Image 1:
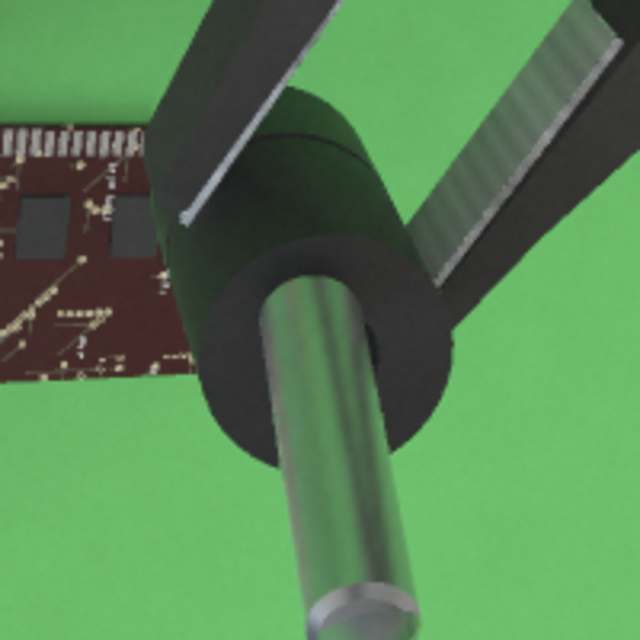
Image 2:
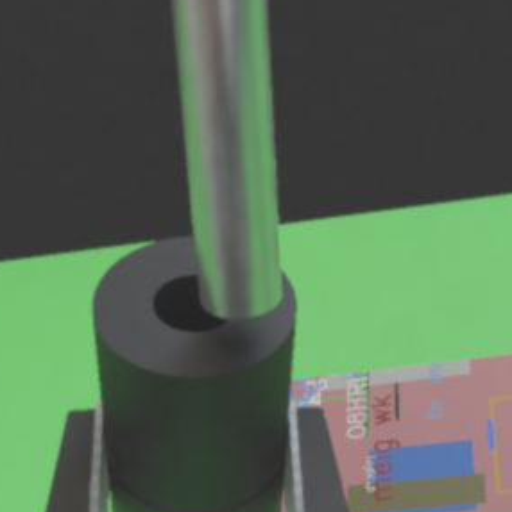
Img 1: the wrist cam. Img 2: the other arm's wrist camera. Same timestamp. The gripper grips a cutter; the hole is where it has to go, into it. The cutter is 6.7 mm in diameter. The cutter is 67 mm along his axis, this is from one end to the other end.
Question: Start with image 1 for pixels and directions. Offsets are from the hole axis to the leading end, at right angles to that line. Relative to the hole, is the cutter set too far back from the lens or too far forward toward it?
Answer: Too far forward toward the lens, 4.7 mm.
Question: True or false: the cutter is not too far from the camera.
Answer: True
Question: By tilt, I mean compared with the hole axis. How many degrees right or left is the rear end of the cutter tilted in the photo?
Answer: 7° left.
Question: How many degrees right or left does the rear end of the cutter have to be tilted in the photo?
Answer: 7° right.
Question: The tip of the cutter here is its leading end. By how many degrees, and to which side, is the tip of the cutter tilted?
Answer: 7° to the right
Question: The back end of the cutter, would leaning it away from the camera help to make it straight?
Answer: No
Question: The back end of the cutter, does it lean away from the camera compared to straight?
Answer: Yes
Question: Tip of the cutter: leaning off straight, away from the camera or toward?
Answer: Toward
